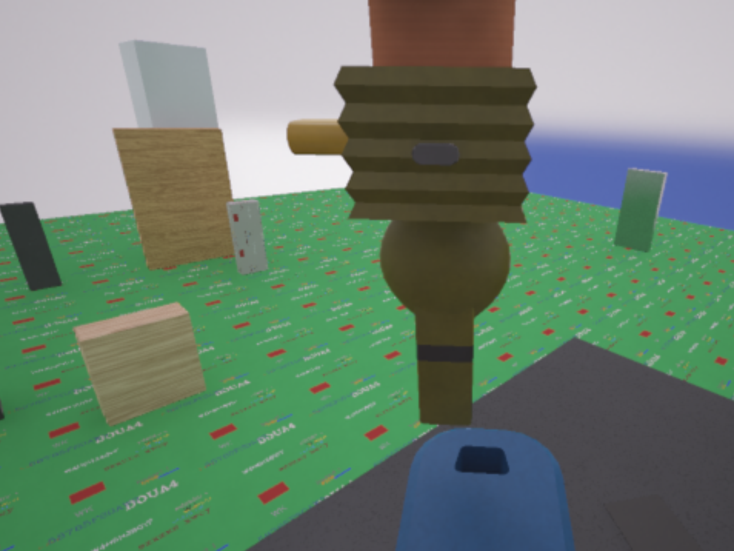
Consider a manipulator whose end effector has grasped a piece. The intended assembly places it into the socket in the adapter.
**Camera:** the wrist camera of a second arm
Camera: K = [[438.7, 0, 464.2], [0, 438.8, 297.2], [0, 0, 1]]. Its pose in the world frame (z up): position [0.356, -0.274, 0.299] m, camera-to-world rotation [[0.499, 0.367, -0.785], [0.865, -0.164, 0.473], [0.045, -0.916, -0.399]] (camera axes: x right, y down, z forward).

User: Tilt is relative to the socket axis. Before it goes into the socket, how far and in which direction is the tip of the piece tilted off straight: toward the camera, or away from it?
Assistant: 5° toward the camera

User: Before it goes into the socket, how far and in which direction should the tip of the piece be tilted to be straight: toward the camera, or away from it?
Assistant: 5° away from the camera

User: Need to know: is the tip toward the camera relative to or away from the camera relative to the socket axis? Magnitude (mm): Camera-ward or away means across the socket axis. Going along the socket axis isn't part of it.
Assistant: 0 mm

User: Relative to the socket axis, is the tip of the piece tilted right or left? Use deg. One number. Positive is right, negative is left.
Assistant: +1

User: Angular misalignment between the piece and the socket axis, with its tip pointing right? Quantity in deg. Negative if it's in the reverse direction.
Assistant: +1

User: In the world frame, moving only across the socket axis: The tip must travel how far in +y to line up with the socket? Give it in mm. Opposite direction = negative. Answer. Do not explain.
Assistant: +4

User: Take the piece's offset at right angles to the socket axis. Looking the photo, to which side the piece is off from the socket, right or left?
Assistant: Left

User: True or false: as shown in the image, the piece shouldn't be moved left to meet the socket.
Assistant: True

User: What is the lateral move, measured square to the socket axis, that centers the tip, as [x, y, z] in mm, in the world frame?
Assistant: [2.6, 4.0, 0.0]

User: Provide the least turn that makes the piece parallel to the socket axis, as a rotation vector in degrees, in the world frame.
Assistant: [2, 5, 0]

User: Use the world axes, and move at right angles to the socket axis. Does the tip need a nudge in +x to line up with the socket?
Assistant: Yes

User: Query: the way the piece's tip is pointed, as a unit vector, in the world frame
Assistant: [-0.02, 0.05, -1.00]

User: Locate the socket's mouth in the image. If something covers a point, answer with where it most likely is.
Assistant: (482, 459)

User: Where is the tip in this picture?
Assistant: (446, 415)

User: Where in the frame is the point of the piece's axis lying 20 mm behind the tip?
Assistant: (445, 264)

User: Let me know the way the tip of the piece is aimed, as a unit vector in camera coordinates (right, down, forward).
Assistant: [-0.01, 0.90, 0.44]

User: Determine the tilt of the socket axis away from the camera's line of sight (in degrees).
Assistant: 38

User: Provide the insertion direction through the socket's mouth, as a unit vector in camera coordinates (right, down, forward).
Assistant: [-0.03, 0.85, 0.52]

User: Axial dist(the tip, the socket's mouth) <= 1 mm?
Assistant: No

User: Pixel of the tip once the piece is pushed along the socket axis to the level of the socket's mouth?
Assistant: (446, 457)

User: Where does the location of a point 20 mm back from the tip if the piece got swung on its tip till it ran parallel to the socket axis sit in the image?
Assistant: (448, 271)

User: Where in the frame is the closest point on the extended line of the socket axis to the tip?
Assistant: (485, 418)
